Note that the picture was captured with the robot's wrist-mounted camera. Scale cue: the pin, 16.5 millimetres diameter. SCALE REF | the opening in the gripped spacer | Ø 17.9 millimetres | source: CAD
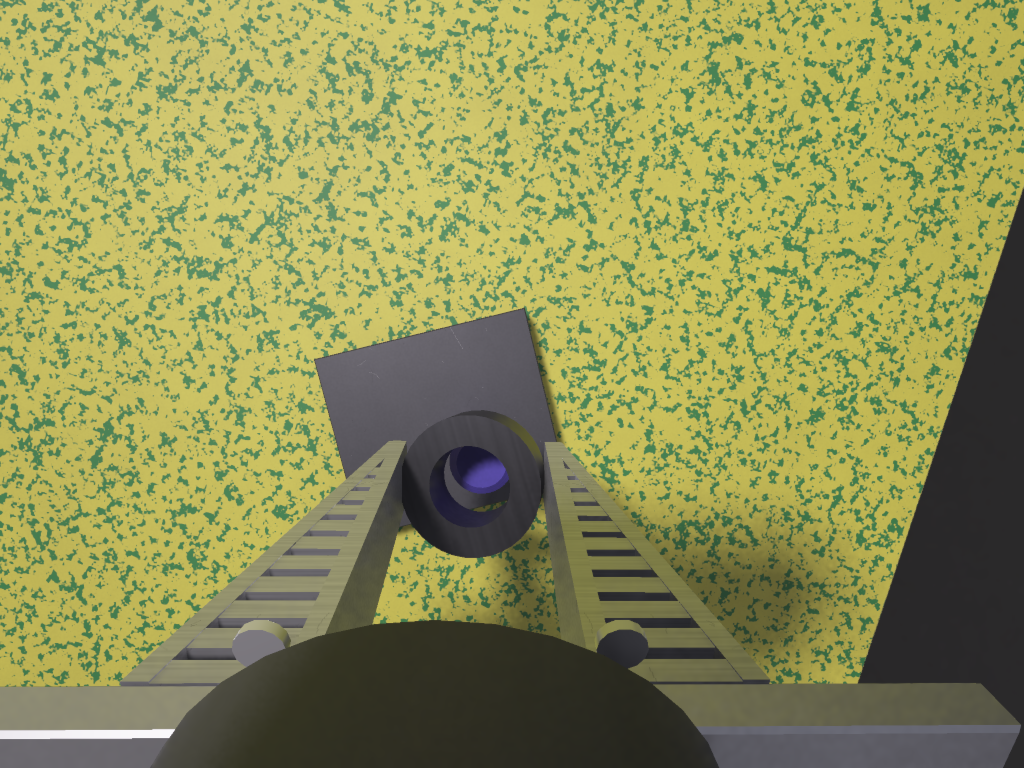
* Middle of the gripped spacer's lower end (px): (480, 474)
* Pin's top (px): (481, 463)
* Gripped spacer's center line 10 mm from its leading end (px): (471, 484)
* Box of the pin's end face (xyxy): [456, 438, 506, 487]
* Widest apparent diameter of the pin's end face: 50 px
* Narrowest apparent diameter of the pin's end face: 49 px
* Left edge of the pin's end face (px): (456, 463)
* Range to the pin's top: 13.6 cm
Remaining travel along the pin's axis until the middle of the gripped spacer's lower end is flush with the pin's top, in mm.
Hard to tell from nearly end-on: about 1 to 16 mm. A side view would settle it.
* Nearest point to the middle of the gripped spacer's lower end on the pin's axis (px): (480, 467)
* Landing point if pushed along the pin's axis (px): (481, 469)
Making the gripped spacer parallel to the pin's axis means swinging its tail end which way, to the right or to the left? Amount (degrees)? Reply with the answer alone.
9° right
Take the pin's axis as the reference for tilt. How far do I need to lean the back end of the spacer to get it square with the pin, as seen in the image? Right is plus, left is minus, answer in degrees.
9°
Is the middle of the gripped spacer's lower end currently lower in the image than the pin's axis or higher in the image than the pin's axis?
Lower
